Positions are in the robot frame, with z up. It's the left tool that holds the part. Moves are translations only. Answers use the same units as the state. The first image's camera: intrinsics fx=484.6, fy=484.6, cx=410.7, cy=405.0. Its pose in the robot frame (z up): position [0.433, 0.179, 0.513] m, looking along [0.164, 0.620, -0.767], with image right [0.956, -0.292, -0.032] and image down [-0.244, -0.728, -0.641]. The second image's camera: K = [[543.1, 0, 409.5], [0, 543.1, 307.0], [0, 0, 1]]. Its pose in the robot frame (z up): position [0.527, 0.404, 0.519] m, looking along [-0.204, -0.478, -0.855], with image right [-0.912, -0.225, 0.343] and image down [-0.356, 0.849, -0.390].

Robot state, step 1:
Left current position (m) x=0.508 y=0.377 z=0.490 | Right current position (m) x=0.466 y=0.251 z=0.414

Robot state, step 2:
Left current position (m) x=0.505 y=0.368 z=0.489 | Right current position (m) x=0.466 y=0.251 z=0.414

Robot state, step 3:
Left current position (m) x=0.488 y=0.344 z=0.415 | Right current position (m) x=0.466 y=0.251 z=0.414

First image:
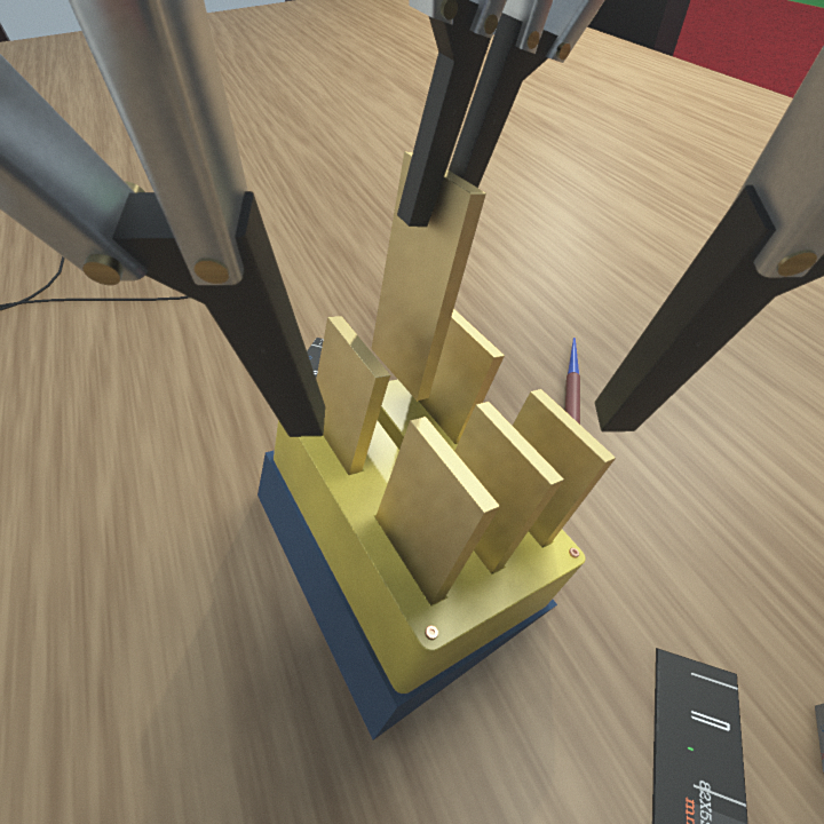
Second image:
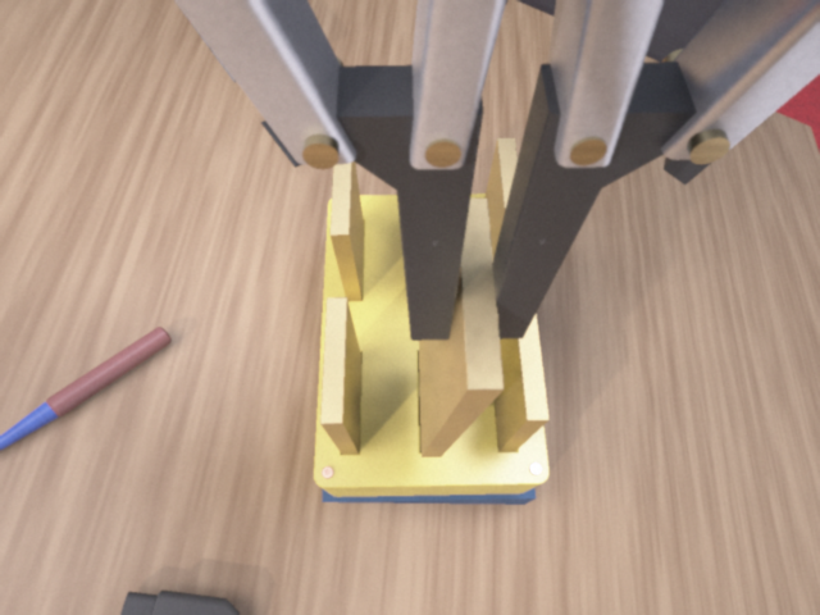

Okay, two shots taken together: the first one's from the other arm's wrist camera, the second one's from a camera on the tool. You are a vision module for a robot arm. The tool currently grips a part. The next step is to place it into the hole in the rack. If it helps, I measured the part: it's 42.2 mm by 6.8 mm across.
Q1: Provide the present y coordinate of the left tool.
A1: 0.344 m
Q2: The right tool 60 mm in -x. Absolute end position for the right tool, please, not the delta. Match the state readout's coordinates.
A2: x=0.406 y=0.251 z=0.414
